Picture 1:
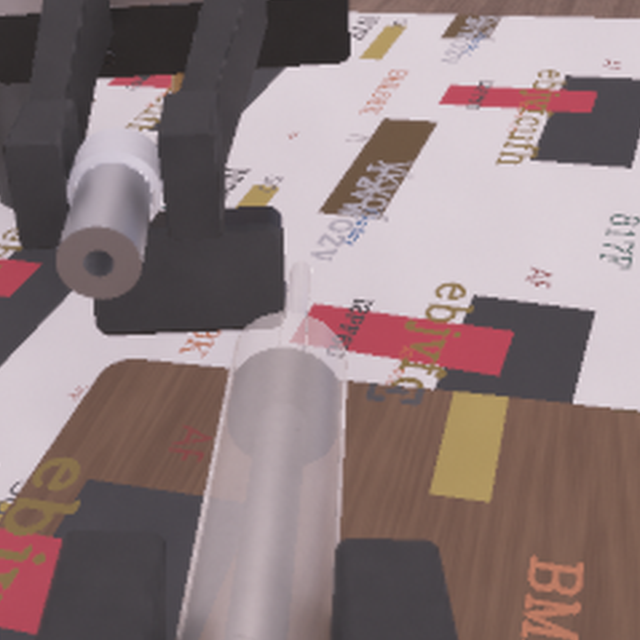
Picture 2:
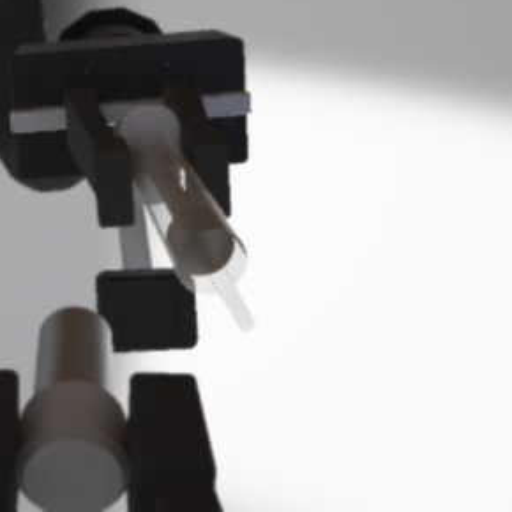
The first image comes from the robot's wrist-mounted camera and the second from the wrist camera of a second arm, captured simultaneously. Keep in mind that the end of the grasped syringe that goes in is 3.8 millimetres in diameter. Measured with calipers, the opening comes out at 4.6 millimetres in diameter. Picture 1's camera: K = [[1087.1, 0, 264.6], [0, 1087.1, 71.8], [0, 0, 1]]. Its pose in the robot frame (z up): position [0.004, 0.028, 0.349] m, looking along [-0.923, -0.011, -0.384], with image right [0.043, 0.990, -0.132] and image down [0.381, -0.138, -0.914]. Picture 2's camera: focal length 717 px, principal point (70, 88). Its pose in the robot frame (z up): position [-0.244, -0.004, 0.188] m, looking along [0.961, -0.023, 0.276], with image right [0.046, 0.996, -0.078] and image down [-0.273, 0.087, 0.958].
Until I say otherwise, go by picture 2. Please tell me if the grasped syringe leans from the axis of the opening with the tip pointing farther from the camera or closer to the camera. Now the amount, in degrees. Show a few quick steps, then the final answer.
Tip at (247, 324)
50 mm back along its center line: (178, 202)
If it were straight, that would be at (201, 198)
The difference has a component of 0.1 px farther from the camera
At about 3.77 px/mm, that's 0.1 / 3.77 = 0.0 mm
Its rear end leans asin(0.0 / 50) = 0° that way
So: 0 degrees
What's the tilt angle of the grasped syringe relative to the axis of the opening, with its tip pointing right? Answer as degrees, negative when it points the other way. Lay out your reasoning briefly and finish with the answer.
Tip at (247, 324)
50 mm back along its center line: (178, 202)
If it were straight, that would be at (201, 198)
The difference has a component of 23.5 px left
At about 4.19 px/mm, that's 23.5 / 4.19 = 5.6 mm
Its rear end leans asin(5.6 / 50) = 6° that way, so its tip points right
So: 6
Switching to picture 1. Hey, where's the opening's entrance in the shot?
(98, 263)
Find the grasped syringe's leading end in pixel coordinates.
(301, 269)
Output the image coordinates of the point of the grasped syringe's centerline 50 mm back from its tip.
(269, 529)
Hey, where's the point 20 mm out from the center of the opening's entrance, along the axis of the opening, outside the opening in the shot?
(79, 349)
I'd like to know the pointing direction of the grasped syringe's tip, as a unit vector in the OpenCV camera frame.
[0.10, -0.39, 0.92]
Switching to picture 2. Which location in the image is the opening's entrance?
(74, 337)
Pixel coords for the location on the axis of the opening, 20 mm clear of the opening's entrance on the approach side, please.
(75, 275)
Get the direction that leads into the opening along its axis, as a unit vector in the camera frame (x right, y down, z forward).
[-0.01, 0.29, -0.96]
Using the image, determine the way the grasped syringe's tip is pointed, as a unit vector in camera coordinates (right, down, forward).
[0.10, 0.27, -0.96]
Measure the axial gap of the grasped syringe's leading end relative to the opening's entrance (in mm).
0.4 mm
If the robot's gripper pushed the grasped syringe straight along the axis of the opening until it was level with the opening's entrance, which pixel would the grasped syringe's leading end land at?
(247, 326)
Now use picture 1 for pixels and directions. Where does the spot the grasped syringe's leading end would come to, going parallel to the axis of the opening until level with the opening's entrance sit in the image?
(301, 268)
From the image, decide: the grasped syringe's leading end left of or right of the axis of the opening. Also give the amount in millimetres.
Right, 30.0 mm
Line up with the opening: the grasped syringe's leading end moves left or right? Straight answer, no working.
Left
